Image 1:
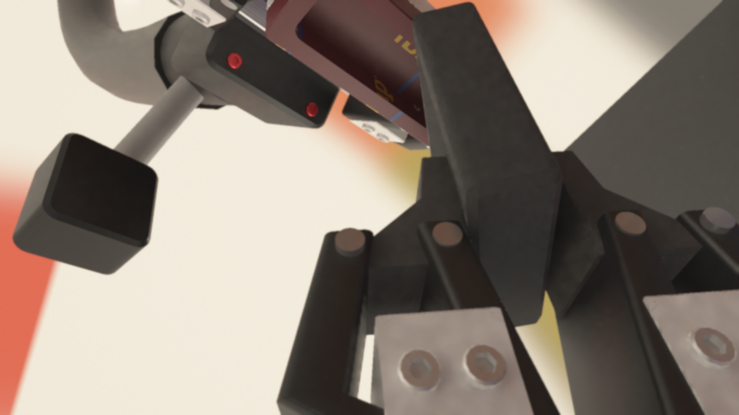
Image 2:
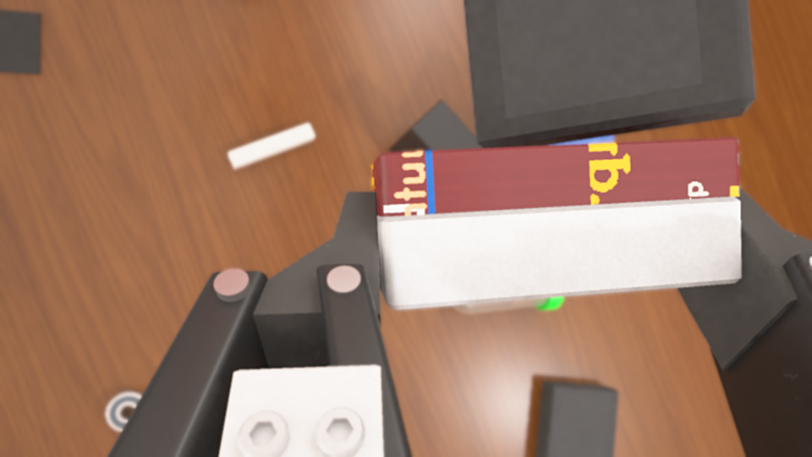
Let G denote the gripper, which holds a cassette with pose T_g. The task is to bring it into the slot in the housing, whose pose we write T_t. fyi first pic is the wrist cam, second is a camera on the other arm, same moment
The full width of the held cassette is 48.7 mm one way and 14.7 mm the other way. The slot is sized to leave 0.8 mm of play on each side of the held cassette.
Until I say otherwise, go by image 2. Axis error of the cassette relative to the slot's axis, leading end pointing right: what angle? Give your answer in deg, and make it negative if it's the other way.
3

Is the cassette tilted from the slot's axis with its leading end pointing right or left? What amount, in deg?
Right, 3 degrees

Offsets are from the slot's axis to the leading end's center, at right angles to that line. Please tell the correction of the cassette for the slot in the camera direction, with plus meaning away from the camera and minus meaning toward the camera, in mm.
-12.1 mm

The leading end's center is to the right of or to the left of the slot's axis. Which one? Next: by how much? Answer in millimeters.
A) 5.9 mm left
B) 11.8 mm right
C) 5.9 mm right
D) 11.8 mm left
B

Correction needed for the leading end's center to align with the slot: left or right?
Left

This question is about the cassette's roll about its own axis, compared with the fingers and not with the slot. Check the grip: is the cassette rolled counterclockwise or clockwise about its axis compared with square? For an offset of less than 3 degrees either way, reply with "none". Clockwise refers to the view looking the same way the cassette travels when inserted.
Counterclockwise

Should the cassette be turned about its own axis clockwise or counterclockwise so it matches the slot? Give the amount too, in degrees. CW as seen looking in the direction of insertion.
Counterclockwise, 36 degrees
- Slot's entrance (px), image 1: (389, 67)
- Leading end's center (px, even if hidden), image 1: (449, 92)
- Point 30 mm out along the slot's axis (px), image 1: (407, 148)
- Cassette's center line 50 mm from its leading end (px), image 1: (502, 242)
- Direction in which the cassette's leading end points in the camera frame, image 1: [-0.09, -0.74, 0.66]
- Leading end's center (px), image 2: (604, 133)
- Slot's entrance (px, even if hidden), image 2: (538, 152)
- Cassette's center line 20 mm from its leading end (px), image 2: (595, 30)
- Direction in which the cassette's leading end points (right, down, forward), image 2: [0.10, 0.99, 0.03]
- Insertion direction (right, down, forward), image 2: [0.05, 1.00, 0.05]
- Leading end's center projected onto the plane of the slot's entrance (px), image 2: (604, 152)
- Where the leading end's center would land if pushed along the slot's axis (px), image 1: (446, 84)
